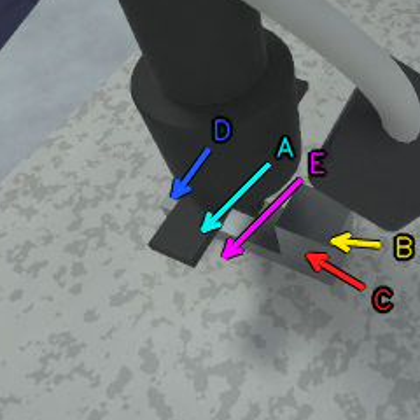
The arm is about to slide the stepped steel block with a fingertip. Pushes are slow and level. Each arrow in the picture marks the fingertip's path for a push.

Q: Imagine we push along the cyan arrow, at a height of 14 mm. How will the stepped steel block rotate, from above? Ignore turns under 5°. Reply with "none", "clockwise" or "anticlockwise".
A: anticlockwise
